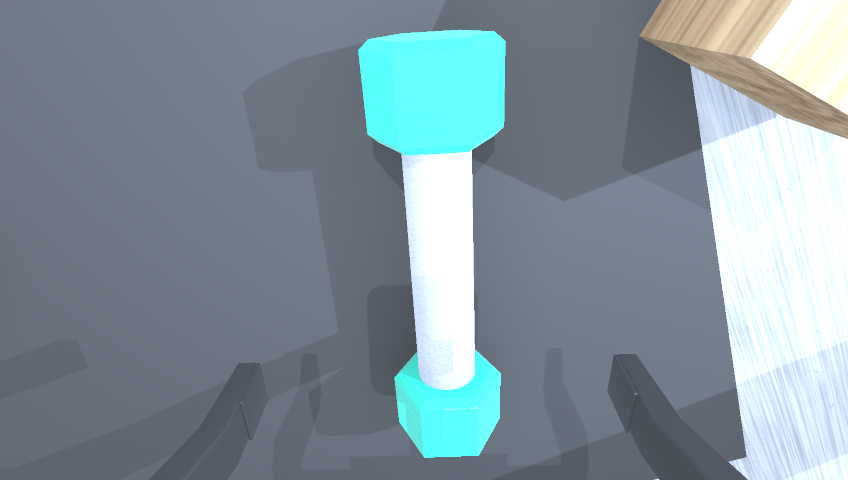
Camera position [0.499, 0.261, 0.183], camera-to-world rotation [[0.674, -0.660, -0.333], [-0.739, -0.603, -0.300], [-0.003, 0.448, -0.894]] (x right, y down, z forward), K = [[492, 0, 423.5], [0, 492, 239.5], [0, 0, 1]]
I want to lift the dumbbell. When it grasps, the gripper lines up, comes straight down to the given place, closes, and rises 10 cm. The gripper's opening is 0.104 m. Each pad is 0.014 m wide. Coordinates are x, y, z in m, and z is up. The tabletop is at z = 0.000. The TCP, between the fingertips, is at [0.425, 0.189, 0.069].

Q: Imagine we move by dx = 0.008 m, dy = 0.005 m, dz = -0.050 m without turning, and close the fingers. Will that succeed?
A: Yes

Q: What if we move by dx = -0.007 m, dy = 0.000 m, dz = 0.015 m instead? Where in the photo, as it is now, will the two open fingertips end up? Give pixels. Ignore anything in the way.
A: [234, 432] and [607, 424]
